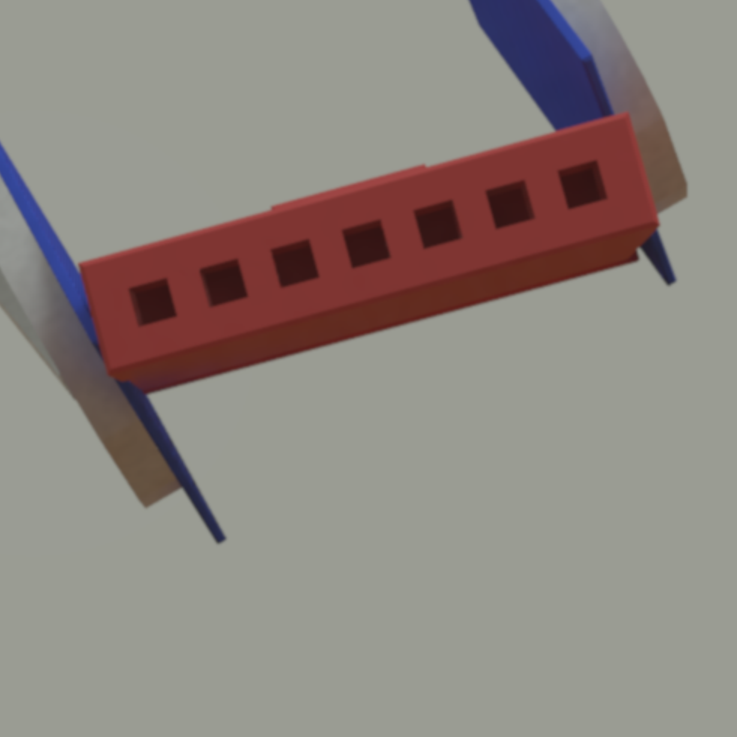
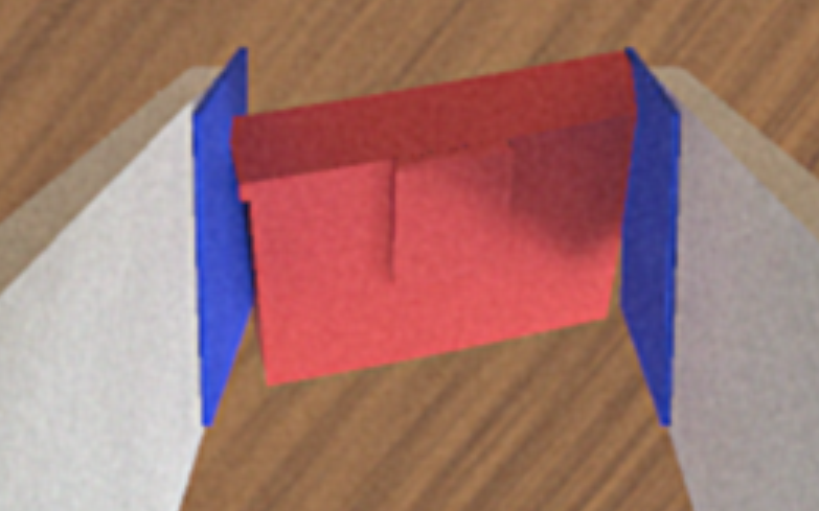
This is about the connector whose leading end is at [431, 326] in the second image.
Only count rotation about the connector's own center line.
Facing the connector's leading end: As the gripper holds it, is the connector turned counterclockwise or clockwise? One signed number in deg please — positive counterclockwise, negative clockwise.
-15

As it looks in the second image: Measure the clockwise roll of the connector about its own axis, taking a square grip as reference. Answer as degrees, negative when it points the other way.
-15

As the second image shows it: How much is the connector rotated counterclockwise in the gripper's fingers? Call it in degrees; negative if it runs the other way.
15
